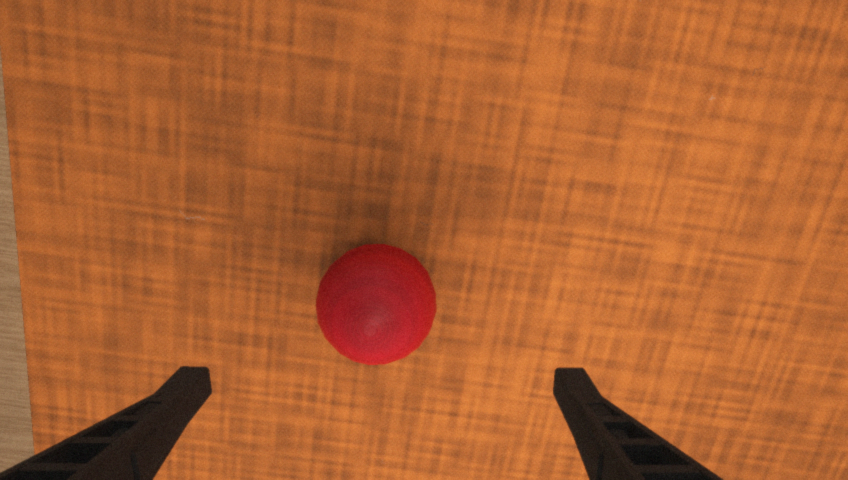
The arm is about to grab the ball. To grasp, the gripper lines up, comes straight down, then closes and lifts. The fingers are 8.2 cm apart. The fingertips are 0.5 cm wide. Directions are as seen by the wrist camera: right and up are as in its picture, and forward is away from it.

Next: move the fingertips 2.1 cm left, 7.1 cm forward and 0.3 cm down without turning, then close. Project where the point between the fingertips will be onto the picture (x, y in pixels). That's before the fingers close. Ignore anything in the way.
[346, 332]

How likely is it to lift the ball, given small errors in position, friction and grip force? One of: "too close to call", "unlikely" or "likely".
too close to call

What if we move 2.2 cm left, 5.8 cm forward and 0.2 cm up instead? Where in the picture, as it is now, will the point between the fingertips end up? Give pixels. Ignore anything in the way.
[336, 326]

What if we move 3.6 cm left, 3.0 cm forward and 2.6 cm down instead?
[274, 434]

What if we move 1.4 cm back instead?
[376, 401]

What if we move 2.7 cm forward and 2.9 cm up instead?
[390, 257]

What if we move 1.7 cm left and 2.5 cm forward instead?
[332, 354]

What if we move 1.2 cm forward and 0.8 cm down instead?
[386, 396]

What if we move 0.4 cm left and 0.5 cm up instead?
[366, 358]
